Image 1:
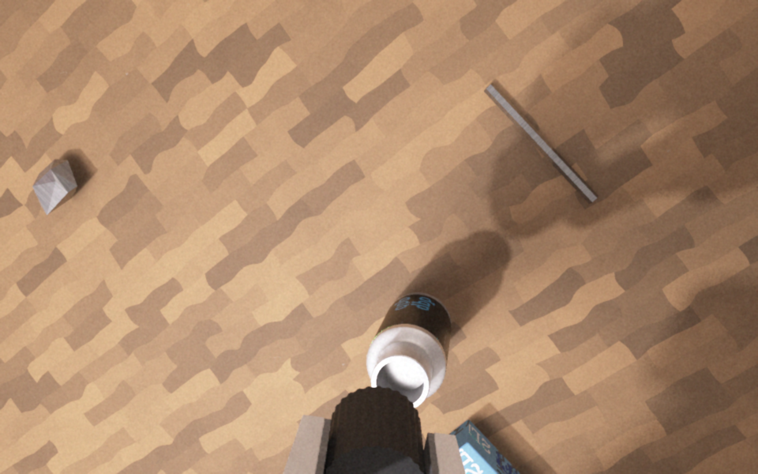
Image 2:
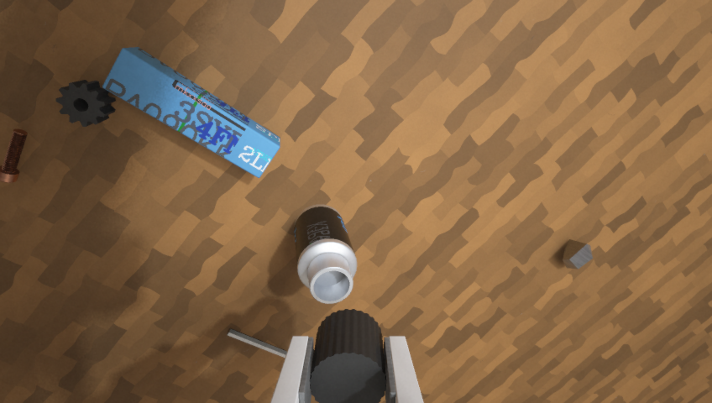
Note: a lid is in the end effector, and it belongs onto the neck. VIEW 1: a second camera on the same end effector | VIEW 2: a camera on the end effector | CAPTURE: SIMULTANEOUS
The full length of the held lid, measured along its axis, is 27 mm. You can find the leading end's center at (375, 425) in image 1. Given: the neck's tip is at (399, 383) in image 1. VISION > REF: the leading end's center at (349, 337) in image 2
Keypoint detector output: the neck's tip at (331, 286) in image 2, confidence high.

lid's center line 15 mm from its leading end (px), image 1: (374, 458)
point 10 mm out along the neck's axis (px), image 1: (396, 395)
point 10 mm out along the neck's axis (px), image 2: (334, 298)
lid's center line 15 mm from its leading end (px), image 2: (348, 361)
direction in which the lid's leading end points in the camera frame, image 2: [0.00, -0.30, 0.95]
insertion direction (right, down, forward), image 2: [-0.18, -0.39, 0.90]
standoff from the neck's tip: 35.4 mm
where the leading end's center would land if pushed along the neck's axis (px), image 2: (337, 288)
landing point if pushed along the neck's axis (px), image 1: (392, 376)
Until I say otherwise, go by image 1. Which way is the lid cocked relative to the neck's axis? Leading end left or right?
left
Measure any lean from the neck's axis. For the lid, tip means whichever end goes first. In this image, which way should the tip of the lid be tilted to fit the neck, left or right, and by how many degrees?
Right, 11 degrees
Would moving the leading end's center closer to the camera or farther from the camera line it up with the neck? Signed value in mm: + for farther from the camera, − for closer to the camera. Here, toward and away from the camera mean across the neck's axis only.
+1.6
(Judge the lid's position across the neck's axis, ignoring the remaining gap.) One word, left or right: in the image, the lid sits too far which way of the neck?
left
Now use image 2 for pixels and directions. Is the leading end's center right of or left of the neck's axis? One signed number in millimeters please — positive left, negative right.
-2.8
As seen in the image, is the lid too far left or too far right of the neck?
Too far right
